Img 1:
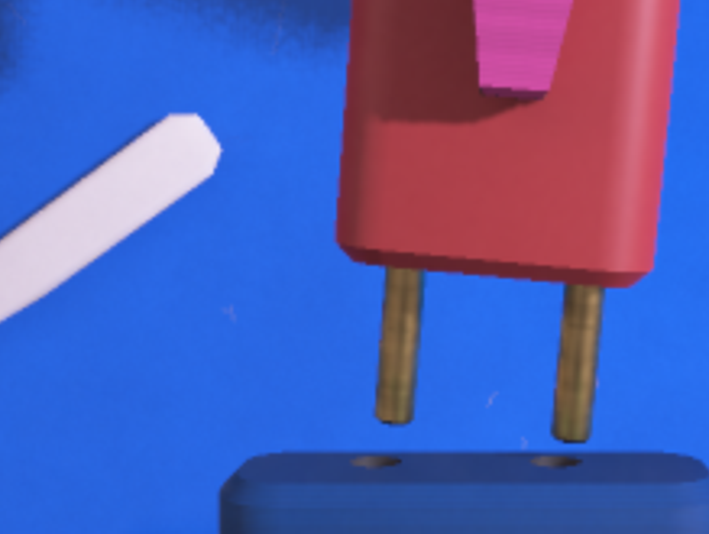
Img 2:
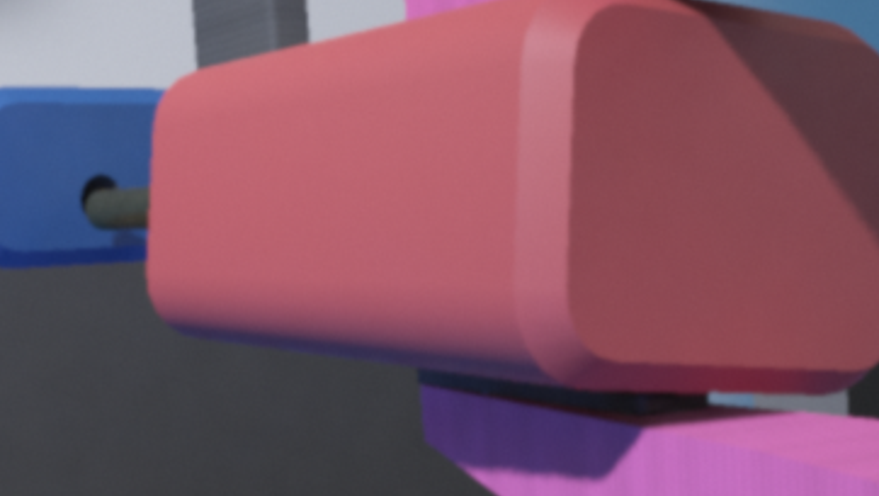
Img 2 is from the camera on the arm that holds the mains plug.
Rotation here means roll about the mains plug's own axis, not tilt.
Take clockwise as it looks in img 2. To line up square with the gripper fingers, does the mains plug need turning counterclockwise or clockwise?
counterclockwise
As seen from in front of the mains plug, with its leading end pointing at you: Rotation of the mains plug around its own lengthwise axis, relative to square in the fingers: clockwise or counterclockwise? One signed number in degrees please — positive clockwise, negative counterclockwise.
-5.8
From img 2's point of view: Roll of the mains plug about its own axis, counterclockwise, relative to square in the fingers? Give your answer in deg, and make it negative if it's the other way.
-5.8
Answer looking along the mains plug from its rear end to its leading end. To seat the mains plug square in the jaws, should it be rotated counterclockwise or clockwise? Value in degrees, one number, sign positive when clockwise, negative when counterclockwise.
-5.8
